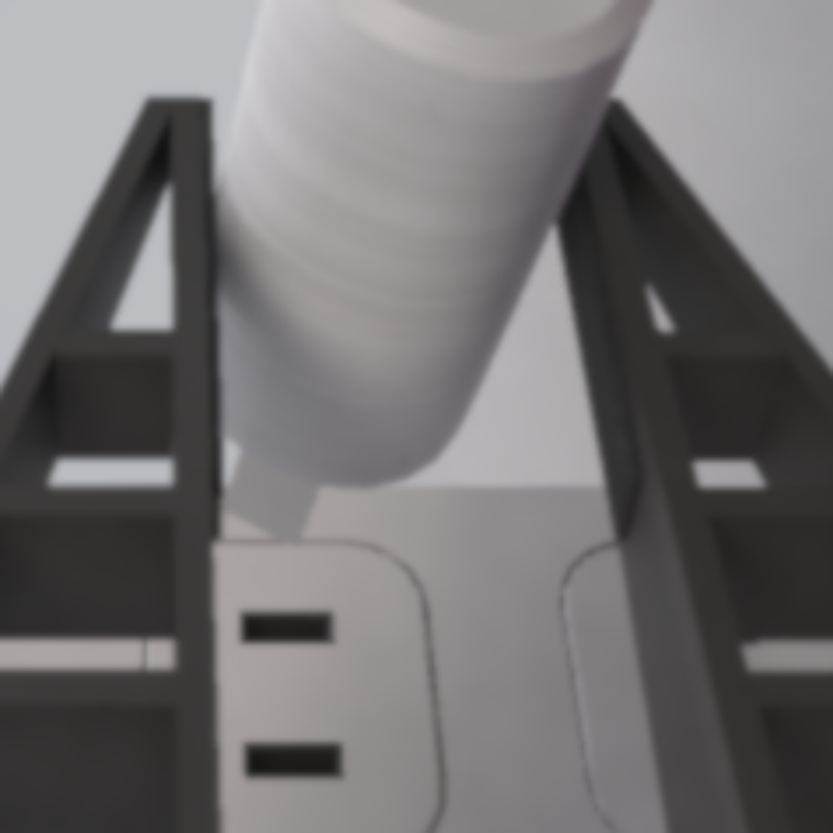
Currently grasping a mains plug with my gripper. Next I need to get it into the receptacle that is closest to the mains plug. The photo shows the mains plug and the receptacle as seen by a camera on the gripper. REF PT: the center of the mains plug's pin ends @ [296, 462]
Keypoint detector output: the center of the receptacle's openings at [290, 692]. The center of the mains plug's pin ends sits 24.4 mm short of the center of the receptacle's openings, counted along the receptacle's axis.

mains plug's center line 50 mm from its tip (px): [441, 39]
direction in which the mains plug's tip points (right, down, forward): [-0.12, 0.62, 0.77]
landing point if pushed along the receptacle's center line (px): [282, 631]
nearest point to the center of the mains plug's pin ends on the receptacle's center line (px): [304, 524]
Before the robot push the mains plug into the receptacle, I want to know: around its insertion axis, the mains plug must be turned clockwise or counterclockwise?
Counterclockwise
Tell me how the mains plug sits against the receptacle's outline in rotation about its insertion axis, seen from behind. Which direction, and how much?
Clockwise, 27 degrees
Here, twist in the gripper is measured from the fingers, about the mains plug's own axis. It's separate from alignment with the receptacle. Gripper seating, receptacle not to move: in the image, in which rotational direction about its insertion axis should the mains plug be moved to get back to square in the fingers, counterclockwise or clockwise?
Counterclockwise
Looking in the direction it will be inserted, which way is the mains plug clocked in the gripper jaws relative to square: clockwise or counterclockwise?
Clockwise
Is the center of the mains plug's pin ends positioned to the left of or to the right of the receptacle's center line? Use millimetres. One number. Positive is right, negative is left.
-1.1
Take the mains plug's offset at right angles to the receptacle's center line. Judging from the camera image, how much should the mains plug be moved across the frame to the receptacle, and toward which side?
1.1 mm toward the right
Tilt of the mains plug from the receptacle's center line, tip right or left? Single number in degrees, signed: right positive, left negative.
-8
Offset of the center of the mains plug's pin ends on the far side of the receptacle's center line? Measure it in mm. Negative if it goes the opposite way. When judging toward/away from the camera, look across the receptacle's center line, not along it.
+5.8
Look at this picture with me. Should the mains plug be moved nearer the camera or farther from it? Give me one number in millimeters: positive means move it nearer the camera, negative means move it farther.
+5.8 mm
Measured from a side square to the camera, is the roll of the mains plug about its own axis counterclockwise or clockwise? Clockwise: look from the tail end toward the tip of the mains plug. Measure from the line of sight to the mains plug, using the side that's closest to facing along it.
clockwise
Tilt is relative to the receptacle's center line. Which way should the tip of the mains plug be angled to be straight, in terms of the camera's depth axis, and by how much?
Toward the camera, 5°
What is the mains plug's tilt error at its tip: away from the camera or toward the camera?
The tip is off by 5° away from the camera.
